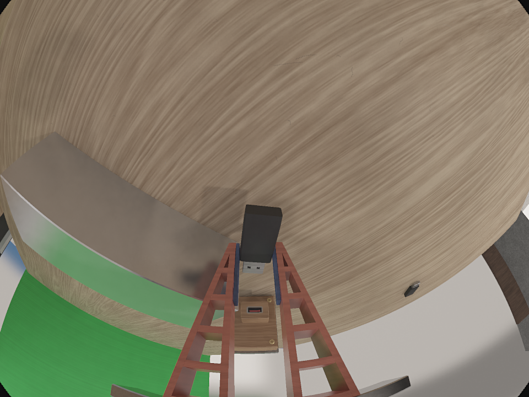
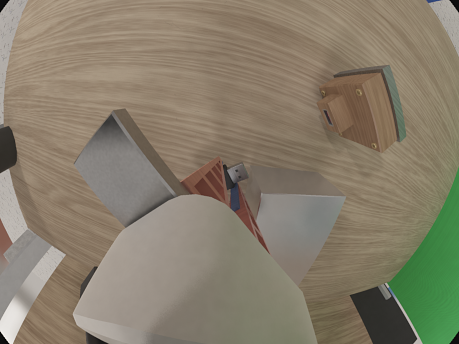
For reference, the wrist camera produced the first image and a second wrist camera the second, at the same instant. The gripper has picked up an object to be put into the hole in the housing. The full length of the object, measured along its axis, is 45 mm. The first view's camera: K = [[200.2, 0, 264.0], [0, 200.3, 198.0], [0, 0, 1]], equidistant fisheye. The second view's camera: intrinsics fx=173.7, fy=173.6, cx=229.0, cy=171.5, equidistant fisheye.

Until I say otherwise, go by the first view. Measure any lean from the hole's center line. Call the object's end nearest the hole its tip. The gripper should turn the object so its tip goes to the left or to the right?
So the tip goes to the right.

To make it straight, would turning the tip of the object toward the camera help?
No
